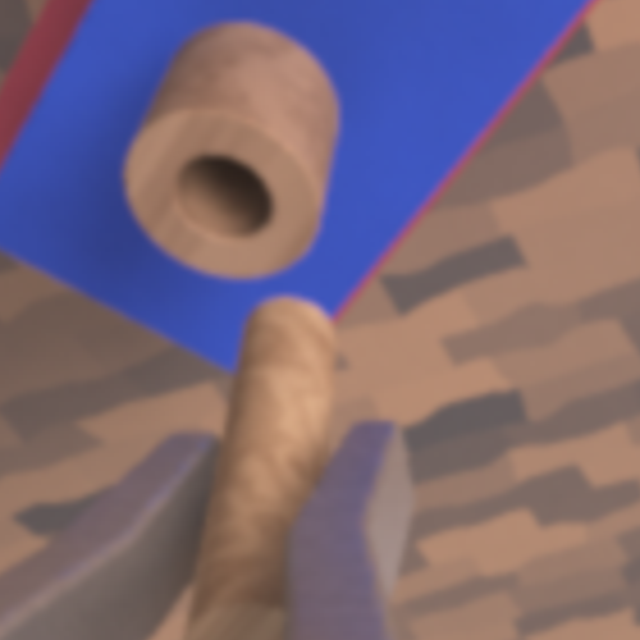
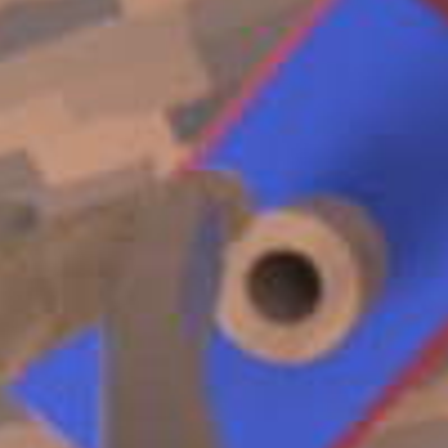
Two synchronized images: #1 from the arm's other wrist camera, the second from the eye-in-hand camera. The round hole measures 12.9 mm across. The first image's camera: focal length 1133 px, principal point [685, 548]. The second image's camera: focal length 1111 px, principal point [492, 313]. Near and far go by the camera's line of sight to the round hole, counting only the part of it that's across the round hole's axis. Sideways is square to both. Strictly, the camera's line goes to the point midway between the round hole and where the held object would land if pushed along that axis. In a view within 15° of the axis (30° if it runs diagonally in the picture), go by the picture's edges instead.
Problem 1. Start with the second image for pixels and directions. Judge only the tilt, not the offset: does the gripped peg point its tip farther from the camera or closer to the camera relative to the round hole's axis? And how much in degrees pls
6 degrees closer
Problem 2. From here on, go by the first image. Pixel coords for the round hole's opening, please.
[223, 200]
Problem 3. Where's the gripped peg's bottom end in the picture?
[290, 337]
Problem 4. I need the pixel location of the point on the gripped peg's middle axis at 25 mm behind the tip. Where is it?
[277, 438]
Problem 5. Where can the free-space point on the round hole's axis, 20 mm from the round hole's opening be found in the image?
[198, 277]
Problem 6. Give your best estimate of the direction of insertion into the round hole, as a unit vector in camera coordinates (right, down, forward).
[-0.12, -0.71, 0.69]
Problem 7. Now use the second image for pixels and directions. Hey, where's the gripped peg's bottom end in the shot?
[213, 205]
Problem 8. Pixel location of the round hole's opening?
[284, 286]
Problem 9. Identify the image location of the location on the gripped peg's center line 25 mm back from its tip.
[144, 237]
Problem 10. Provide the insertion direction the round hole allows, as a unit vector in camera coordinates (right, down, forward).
[0.05, -0.19, 0.98]
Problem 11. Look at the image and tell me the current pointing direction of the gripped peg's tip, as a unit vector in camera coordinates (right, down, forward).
[0.12, -0.26, 0.96]
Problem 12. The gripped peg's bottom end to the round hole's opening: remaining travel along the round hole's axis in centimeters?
1.30 cm
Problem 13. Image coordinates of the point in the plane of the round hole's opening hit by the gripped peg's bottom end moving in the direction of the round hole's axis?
[236, 198]
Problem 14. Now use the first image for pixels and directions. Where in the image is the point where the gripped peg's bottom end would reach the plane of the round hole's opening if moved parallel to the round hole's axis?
[300, 287]
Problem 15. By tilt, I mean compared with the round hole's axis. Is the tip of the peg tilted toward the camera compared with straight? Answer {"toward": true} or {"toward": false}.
{"toward": false}
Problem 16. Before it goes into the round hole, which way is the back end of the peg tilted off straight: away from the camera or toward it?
The back end is tilted 6° toward the camera.
